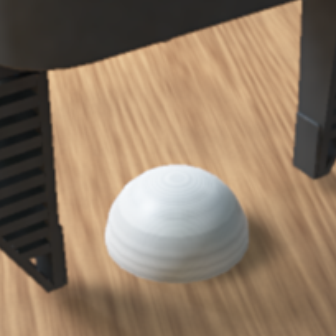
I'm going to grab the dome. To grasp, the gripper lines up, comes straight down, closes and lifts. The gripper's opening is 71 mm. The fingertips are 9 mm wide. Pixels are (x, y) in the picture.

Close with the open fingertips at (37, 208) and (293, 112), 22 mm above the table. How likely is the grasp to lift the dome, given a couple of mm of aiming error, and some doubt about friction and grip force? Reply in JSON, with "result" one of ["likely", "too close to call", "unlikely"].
{"result": "unlikely"}
